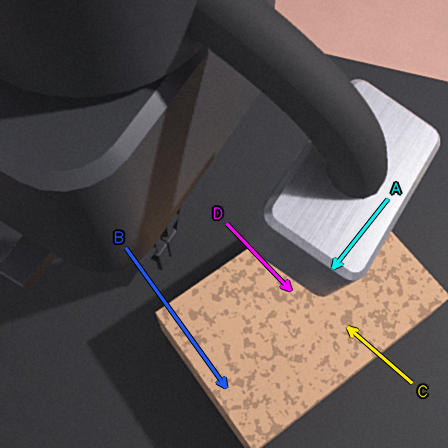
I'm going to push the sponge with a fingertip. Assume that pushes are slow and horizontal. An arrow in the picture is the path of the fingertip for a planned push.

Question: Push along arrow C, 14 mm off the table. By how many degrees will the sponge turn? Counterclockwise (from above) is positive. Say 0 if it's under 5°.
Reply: 14
